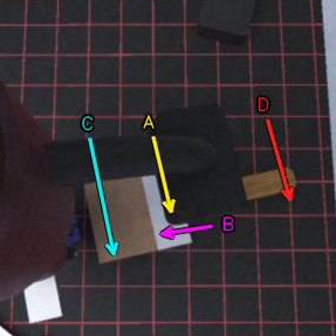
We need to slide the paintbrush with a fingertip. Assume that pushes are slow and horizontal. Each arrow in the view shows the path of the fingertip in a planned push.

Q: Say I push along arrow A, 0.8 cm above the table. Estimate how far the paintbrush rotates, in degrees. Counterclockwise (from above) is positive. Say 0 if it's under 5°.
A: 0
